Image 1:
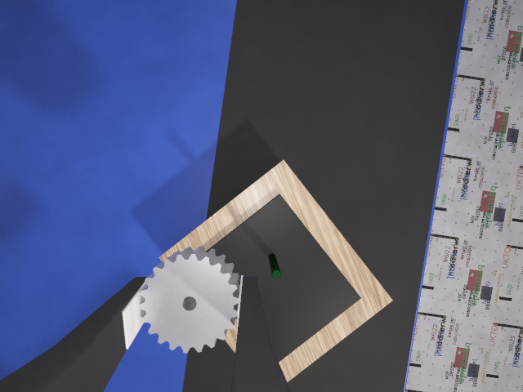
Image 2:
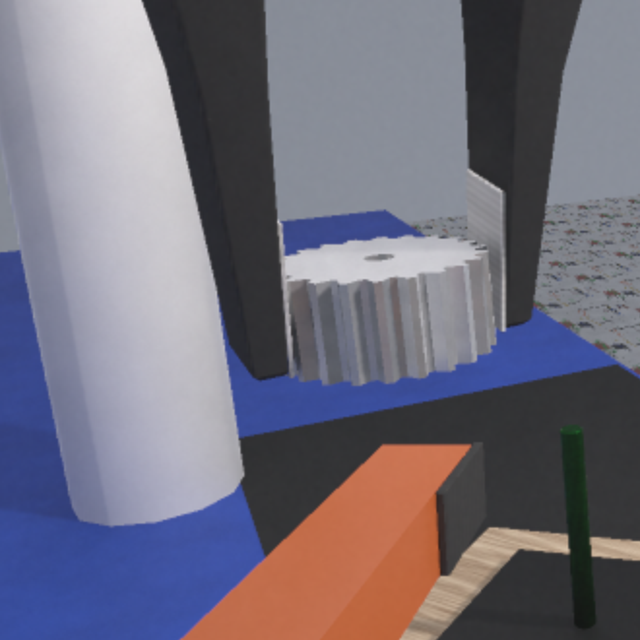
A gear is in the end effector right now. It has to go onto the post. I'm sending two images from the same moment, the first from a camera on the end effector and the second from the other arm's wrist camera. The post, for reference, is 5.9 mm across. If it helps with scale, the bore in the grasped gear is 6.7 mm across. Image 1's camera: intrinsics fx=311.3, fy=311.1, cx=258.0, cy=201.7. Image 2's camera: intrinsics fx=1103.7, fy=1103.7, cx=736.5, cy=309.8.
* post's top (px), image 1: [276, 274]
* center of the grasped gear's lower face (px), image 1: [197, 289]
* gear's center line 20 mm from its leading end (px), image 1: [190, 302]
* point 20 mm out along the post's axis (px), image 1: [278, 283]
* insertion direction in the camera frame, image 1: [-0.01, -0.03, 1.00]
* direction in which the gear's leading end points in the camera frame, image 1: [-0.01, -0.03, 1.00]
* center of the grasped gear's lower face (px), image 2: [390, 350]
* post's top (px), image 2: [571, 428]
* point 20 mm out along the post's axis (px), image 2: [565, 353]
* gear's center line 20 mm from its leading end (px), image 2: [380, 264]
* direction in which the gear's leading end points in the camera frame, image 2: [0.03, 0.96, 0.27]
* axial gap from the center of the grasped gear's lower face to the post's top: 30 mm
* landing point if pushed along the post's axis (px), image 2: [404, 475]
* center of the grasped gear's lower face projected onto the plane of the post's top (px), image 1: [206, 274]

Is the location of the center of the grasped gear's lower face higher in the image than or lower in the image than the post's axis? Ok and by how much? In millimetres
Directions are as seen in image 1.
0 mm

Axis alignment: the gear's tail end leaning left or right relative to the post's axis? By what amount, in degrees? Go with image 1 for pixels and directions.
0°

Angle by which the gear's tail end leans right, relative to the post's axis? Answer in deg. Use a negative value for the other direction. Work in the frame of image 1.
0

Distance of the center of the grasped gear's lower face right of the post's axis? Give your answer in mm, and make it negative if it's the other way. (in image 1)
-44

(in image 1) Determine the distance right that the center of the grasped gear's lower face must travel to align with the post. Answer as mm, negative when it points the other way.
44

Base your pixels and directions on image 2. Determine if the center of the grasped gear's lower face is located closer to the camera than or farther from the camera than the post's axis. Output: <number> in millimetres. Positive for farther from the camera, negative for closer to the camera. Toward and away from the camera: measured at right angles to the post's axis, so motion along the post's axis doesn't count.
-18
